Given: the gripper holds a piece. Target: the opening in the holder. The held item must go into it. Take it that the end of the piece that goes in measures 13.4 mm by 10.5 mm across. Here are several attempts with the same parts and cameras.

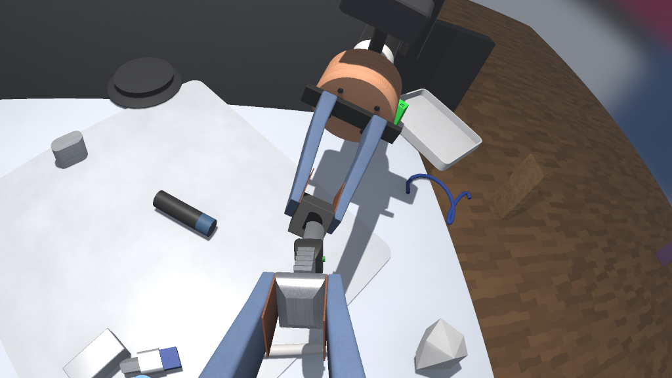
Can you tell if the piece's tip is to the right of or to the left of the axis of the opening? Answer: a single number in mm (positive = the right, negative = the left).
1.1

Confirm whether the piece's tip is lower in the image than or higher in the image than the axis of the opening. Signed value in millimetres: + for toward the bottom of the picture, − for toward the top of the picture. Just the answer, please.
3.5
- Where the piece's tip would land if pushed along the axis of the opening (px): (313, 228)
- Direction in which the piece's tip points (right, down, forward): [0.01, -0.31, 0.95]

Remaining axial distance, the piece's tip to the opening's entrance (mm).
Can't tell exactly from nearly end-on: probably 0 to 17 mm. A look from the side would settle it.

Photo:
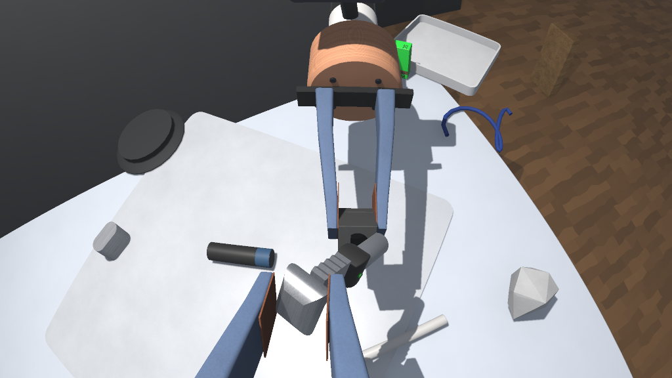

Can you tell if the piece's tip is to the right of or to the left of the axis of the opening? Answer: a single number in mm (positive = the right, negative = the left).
12.4
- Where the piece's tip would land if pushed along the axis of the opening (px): (378, 241)
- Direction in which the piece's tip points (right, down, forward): [0.55, -0.22, 0.81]
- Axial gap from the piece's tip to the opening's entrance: 2.8 mm

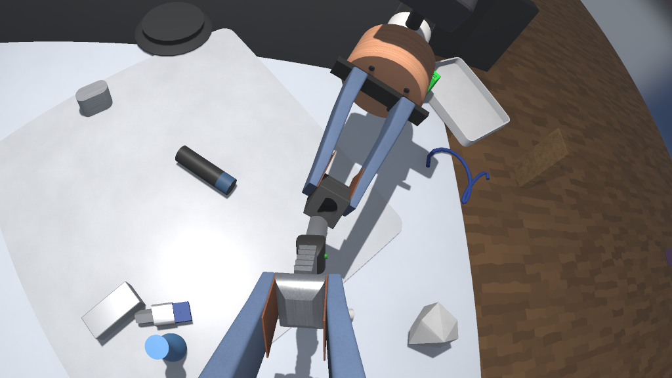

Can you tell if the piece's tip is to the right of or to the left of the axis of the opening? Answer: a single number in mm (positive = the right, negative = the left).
-4.4

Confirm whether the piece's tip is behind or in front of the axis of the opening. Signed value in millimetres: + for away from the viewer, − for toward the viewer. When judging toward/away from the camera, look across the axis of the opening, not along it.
4.8
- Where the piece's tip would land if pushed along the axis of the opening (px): (318, 213)
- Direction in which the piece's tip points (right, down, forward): [0.04, -0.36, 0.93]
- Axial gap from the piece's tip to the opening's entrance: 18.1 mm

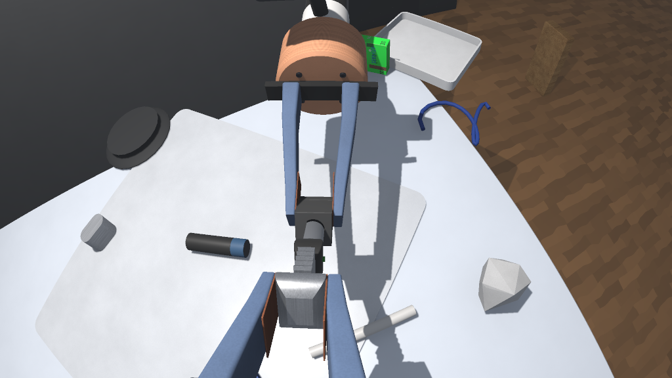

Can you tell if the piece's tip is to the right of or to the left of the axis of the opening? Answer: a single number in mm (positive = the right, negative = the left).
0.0

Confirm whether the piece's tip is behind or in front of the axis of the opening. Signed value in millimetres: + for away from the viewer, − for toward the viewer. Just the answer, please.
0.0
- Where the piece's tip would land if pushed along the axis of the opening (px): (313, 229)
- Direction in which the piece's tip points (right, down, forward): [0.01, -0.31, 0.95]
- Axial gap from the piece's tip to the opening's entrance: 1.9 mm

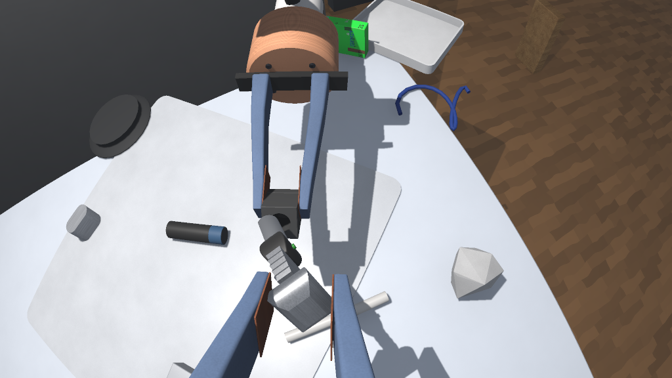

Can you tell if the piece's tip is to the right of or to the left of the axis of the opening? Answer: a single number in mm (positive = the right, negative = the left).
-6.6

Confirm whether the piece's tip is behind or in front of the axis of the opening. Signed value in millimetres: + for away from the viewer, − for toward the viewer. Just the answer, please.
-3.0
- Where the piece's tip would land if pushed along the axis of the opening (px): (270, 216)
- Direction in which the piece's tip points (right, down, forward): [-0.36, -0.37, 0.86]
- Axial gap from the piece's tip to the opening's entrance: 11.6 mm

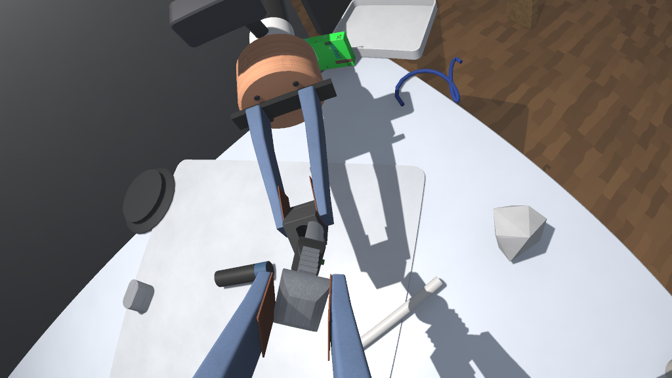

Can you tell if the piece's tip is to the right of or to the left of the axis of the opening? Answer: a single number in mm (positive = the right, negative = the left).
4.5

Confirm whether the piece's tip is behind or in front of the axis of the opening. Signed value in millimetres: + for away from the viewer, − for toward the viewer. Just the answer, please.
-8.6
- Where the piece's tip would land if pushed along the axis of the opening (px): (313, 224)
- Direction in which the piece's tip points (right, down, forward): [0.01, -0.31, 0.95]
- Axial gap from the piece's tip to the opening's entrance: 10.1 mm

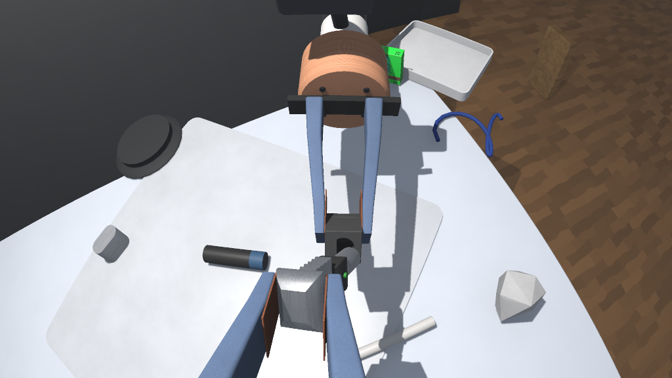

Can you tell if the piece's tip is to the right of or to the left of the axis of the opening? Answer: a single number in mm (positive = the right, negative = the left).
4.1

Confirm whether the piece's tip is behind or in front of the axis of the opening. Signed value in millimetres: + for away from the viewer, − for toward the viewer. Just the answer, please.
4.3
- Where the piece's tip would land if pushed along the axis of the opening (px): (349, 253)
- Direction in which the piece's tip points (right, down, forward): [0.32, -0.07, 0.94]
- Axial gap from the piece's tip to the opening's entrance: 5.1 mm

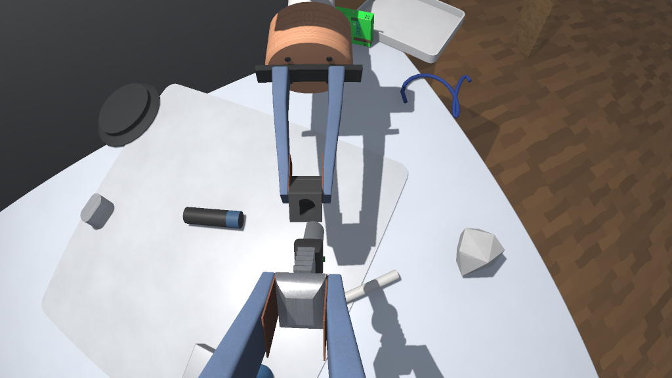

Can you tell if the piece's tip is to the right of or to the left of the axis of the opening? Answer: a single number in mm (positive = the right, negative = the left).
5.9
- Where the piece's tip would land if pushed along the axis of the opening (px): (314, 208)
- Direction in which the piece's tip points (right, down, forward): [0.01, -0.31, 0.95]
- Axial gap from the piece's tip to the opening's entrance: 29.4 mm
